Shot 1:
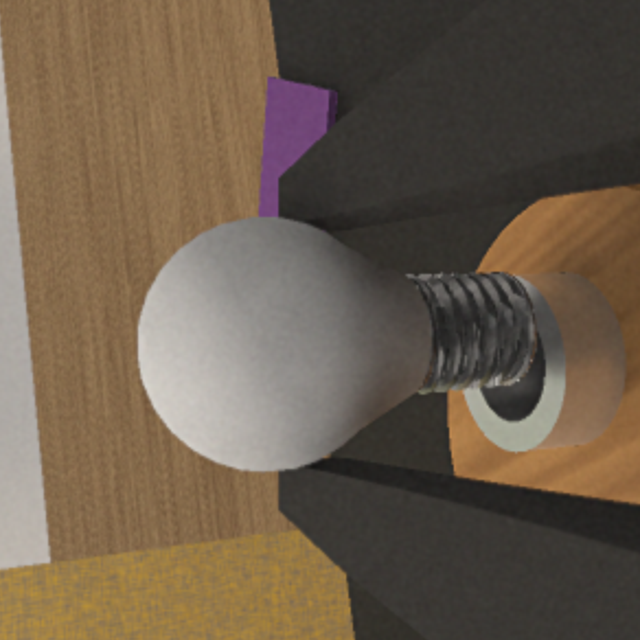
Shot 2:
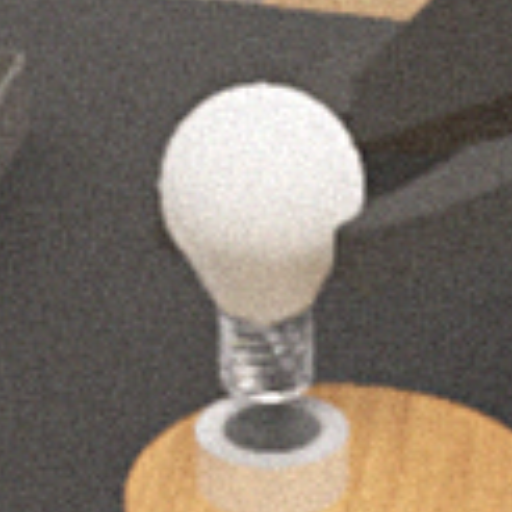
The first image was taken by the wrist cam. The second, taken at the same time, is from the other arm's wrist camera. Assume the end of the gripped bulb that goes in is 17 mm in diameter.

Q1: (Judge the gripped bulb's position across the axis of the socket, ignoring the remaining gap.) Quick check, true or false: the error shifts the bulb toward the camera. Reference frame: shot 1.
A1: True

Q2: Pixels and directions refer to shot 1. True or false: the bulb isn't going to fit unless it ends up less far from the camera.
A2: False

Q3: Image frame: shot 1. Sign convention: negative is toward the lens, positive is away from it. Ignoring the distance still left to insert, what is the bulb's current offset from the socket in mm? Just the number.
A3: -6.9

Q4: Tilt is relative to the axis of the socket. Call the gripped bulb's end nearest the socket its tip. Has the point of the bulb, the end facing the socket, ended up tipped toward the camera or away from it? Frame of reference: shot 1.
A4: Toward the camera

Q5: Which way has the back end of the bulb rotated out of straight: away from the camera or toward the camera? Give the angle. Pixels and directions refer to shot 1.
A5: Away from the camera, 2°

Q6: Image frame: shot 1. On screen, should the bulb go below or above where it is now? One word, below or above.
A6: below
